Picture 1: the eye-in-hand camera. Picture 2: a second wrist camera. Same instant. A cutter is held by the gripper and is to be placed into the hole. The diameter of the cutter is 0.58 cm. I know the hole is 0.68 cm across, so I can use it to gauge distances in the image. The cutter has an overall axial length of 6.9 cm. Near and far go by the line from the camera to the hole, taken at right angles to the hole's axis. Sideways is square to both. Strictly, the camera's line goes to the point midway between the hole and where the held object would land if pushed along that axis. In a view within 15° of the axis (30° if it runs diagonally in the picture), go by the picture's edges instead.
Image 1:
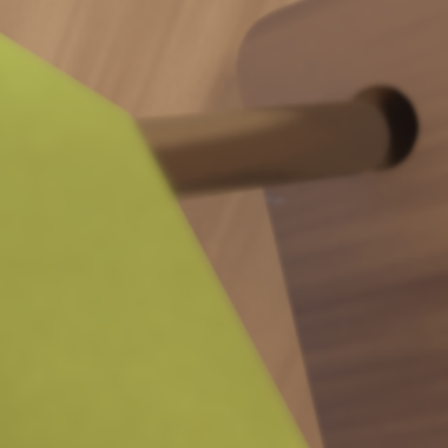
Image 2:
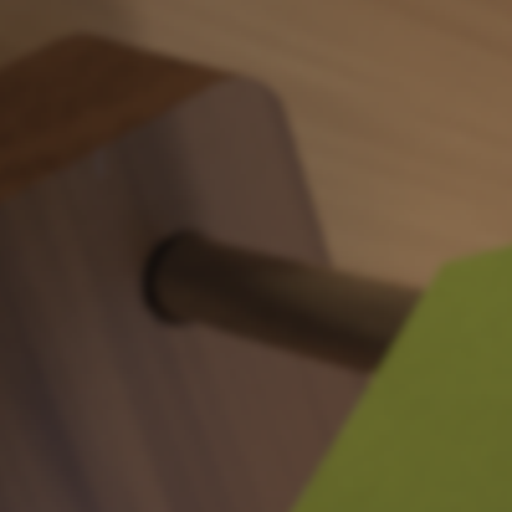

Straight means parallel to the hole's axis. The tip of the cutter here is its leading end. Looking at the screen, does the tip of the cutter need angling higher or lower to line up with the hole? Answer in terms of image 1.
Lower

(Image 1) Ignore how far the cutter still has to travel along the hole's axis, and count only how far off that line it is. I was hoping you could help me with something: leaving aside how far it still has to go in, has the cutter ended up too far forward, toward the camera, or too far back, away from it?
back

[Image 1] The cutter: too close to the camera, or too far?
Too far

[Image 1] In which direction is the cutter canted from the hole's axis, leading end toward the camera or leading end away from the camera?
toward

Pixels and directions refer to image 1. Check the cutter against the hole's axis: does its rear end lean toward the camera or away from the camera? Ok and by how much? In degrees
away, 6 degrees

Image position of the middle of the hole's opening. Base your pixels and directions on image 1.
[377, 127]

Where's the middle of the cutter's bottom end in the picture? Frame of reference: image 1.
[360, 136]

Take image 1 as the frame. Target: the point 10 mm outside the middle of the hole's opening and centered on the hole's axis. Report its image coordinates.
[313, 125]

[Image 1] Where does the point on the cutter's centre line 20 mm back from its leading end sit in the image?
[190, 156]

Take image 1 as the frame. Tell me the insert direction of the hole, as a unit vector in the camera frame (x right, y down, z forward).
[0.66, -0.02, 0.76]

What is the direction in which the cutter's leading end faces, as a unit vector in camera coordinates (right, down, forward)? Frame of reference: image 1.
[0.74, -0.10, 0.67]

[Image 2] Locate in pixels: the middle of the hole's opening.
[183, 278]

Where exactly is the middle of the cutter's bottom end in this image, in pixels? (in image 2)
[189, 277]

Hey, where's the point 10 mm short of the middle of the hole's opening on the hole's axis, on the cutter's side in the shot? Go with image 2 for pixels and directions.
[281, 316]

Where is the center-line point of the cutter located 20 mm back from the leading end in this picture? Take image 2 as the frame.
[378, 328]

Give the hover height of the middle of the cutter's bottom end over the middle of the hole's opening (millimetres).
1.6 mm

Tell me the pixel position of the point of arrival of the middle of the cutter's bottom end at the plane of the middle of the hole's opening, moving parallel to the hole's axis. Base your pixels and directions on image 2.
[175, 271]

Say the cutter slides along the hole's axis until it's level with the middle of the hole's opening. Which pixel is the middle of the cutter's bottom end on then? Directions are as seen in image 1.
[370, 136]
